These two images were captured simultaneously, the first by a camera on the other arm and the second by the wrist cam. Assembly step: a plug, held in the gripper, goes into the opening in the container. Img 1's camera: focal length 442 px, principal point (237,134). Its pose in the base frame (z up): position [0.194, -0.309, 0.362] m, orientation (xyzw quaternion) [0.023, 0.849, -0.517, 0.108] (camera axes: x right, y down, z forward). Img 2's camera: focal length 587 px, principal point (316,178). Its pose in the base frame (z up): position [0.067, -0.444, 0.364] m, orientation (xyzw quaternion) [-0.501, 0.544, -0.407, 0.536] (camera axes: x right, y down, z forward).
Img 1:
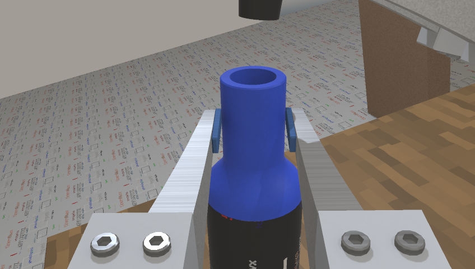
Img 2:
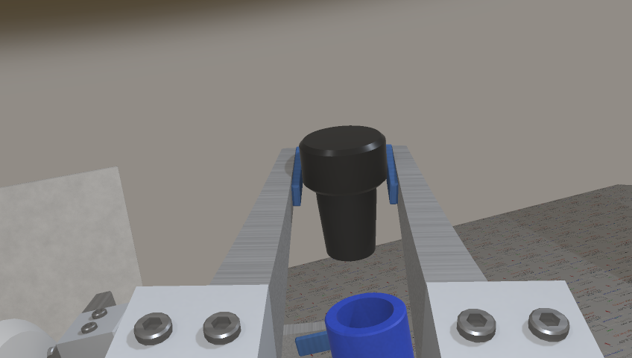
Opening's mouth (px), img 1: (253,76)
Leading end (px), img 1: (258,17)
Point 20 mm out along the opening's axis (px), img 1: (252,9)
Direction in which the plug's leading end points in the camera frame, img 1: [-0.07, 0.92, 0.38]
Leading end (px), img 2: (350,249)
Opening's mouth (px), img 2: (364,312)
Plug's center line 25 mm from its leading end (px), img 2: (342,148)
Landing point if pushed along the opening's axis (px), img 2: (363,316)
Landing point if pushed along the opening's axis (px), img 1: (258,76)
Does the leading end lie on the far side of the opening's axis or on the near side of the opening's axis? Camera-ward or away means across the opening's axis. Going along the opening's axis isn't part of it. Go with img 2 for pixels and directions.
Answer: Near side
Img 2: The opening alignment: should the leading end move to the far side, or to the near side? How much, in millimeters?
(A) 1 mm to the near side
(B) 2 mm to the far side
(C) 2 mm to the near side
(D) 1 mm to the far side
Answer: B
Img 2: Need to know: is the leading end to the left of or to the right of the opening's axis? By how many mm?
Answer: Left, 1 mm
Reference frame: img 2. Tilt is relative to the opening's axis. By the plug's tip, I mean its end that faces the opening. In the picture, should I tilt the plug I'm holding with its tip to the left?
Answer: No
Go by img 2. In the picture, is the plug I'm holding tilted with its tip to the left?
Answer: Yes
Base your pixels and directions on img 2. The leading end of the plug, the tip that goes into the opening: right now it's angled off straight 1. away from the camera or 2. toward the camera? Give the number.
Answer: 1
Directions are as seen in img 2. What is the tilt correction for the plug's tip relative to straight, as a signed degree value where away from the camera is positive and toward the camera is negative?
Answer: -5°
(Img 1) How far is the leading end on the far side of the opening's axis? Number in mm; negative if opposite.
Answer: 0
